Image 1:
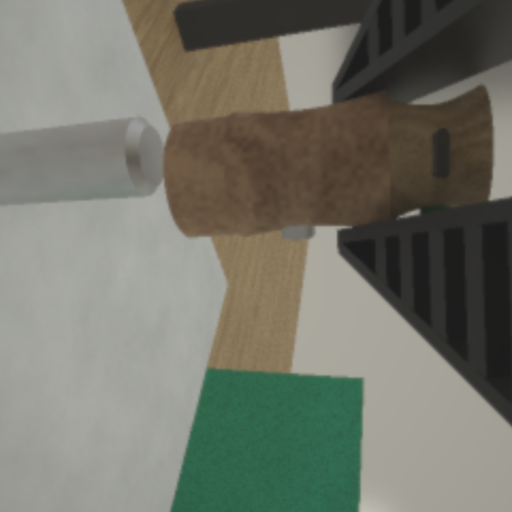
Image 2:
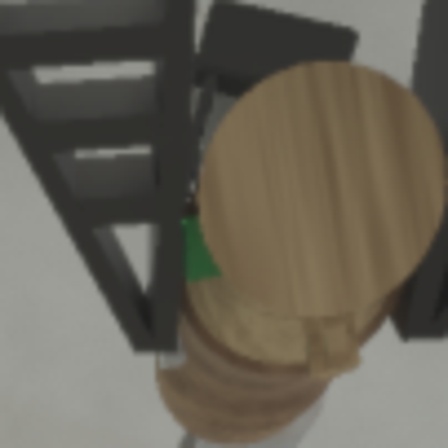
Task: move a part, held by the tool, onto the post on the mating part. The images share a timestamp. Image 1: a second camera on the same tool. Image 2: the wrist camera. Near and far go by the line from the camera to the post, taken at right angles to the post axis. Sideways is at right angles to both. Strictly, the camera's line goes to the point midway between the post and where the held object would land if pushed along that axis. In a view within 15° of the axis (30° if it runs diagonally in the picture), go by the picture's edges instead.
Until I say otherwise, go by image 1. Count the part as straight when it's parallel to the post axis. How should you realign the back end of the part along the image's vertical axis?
Tilt it down
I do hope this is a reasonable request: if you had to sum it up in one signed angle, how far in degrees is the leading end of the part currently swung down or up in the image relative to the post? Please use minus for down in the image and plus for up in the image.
-2°
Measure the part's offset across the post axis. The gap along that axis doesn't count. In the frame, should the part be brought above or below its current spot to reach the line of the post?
Above
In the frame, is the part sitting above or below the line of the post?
Below
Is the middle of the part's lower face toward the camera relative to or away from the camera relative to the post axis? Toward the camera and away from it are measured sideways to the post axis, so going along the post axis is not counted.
Toward
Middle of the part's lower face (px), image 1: (185, 181)
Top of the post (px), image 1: (153, 156)
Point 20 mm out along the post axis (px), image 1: (253, 147)
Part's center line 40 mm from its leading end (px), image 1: (416, 158)
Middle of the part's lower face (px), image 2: (237, 362)
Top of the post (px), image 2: (272, 385)
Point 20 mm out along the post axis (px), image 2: (297, 336)
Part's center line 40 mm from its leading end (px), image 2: (298, 236)
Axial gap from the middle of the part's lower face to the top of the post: 7.3 mm
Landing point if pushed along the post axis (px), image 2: (231, 379)
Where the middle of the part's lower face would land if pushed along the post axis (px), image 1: (150, 184)
